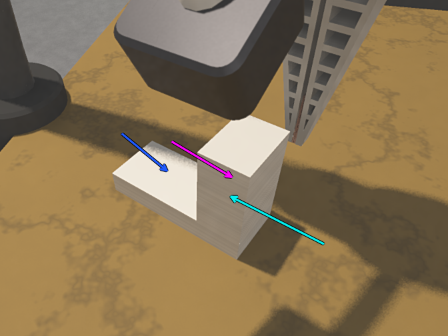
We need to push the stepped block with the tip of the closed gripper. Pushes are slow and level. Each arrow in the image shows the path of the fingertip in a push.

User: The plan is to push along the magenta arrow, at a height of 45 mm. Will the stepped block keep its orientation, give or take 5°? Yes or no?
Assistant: Yes
